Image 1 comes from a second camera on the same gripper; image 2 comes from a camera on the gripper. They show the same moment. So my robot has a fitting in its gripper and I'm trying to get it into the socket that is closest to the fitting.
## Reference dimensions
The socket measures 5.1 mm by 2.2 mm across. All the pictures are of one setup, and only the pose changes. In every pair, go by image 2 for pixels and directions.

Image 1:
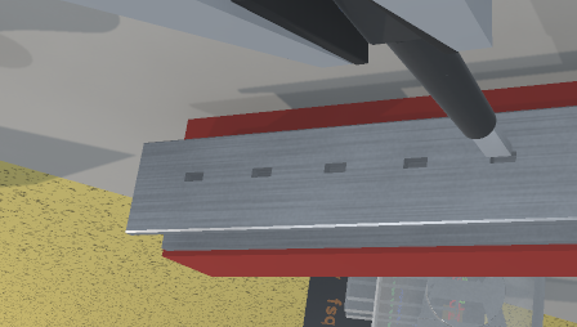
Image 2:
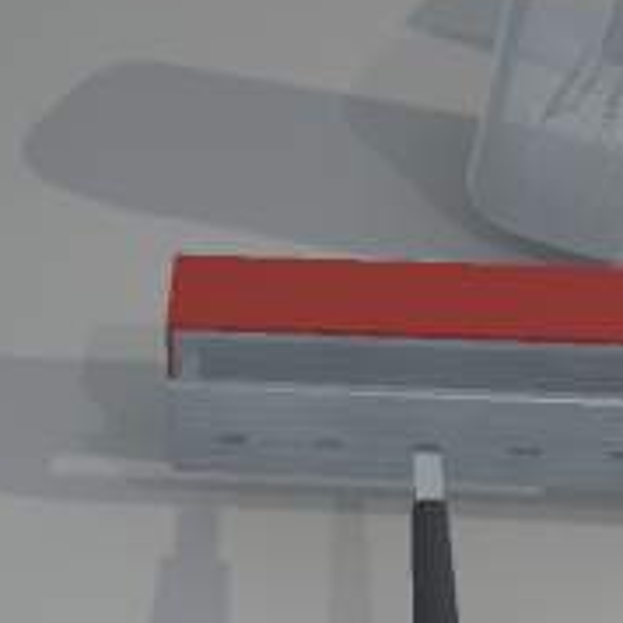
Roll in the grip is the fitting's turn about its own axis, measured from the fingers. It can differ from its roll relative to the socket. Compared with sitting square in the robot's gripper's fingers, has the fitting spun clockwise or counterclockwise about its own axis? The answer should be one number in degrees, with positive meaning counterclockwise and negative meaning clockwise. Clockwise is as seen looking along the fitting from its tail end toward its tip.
0

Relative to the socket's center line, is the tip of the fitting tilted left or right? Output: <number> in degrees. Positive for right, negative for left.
0

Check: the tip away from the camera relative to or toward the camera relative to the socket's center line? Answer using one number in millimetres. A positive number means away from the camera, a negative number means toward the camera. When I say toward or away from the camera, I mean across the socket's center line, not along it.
0.0
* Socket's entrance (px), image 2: [425, 447]

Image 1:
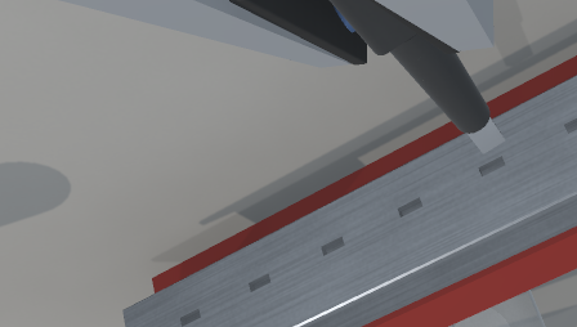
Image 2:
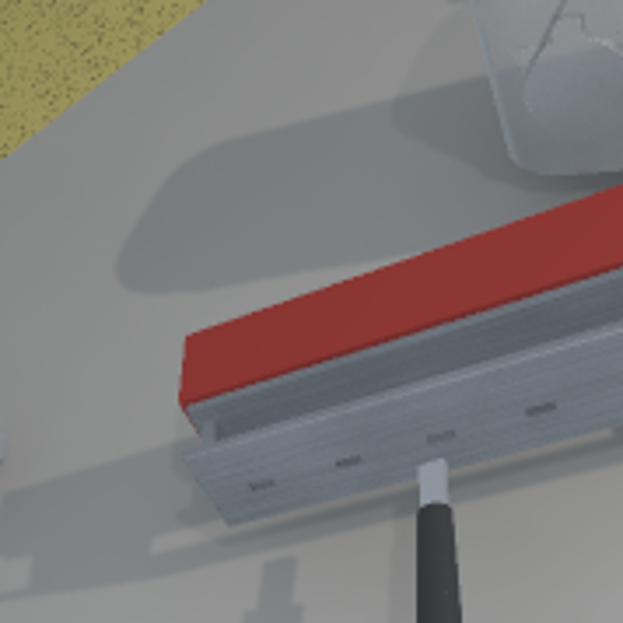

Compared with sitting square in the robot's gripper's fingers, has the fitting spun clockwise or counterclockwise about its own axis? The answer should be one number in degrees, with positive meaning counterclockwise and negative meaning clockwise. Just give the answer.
+31

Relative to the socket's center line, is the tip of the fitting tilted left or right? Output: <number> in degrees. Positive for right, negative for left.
+1

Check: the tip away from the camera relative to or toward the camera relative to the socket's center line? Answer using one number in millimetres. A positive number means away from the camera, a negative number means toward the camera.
+2.2
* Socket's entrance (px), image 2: [441, 436]

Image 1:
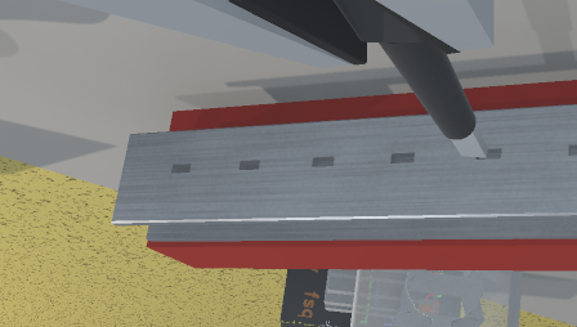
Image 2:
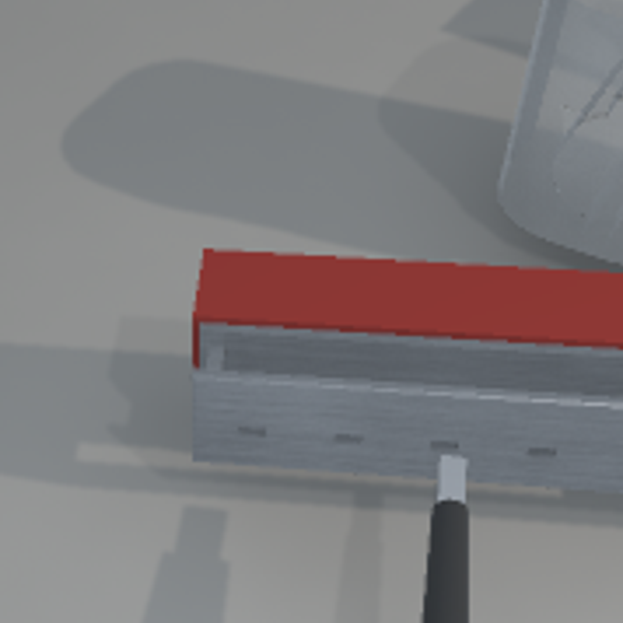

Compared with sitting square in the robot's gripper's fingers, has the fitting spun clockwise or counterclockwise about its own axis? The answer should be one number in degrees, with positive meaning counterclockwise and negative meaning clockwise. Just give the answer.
-5

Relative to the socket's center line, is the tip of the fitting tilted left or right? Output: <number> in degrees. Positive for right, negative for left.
+2

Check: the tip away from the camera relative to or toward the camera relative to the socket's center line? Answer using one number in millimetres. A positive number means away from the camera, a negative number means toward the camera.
-1.7
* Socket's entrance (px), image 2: [444, 445]

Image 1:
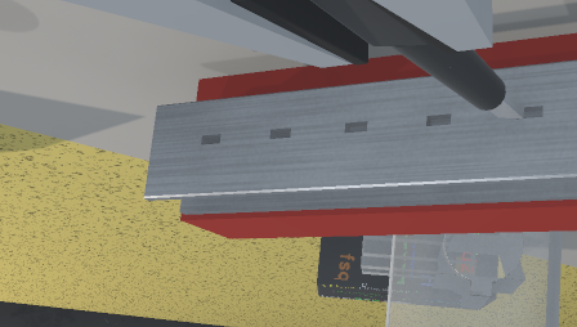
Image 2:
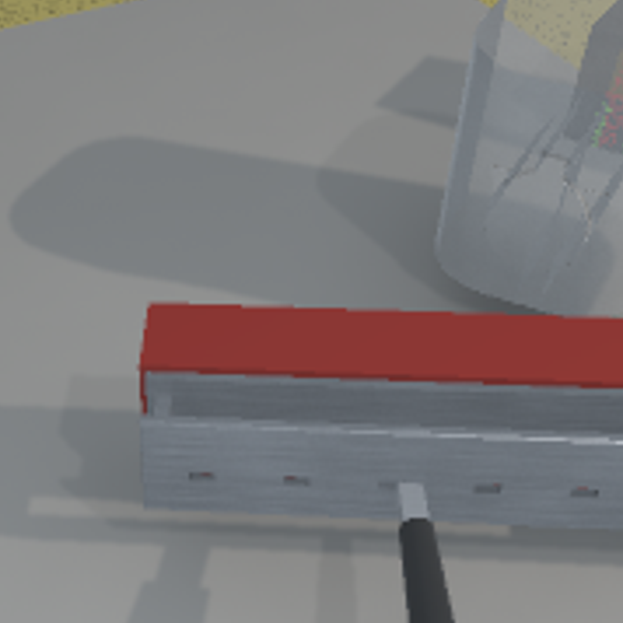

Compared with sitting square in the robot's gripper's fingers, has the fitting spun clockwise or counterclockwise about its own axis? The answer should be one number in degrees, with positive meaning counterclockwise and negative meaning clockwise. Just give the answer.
-6

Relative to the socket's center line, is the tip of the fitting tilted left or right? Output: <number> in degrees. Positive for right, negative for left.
-3
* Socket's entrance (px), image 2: [391, 485]

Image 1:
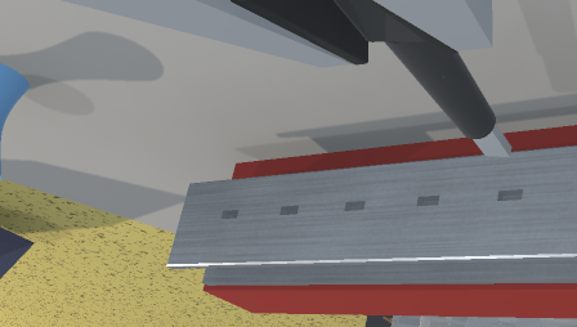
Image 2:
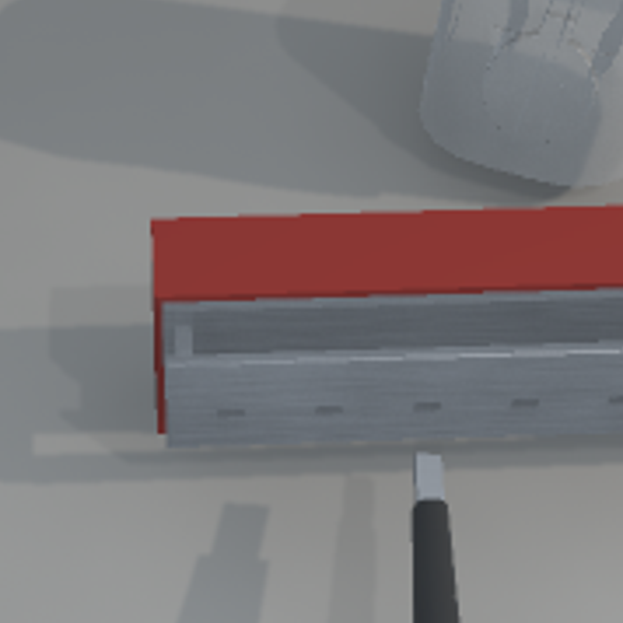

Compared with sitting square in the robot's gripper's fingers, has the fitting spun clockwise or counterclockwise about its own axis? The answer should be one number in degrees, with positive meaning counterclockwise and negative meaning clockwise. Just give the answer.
-7

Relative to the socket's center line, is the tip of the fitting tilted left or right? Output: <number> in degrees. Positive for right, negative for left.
+5

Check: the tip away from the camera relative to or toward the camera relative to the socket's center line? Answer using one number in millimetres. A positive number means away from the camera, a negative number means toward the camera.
+5.1
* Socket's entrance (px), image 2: [427, 406]
